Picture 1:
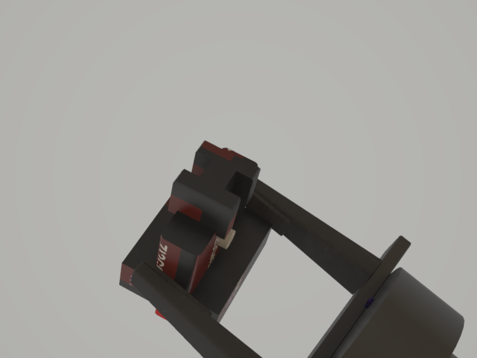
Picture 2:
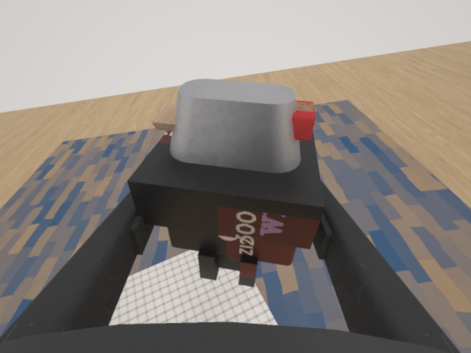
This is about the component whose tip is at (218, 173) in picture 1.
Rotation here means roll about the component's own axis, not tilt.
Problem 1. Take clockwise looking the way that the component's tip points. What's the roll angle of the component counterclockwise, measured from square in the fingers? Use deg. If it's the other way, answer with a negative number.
-9.1
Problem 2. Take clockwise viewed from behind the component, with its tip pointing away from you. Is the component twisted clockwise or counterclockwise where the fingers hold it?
clockwise
